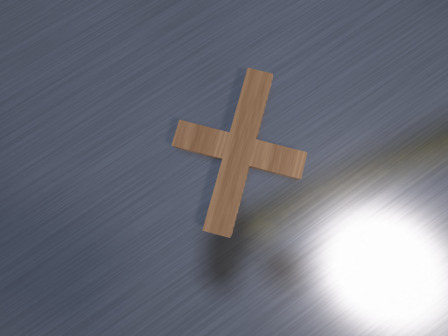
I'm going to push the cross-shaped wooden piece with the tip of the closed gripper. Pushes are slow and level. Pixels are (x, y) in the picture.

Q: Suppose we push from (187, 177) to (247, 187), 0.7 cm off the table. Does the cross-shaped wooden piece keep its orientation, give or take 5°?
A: No.
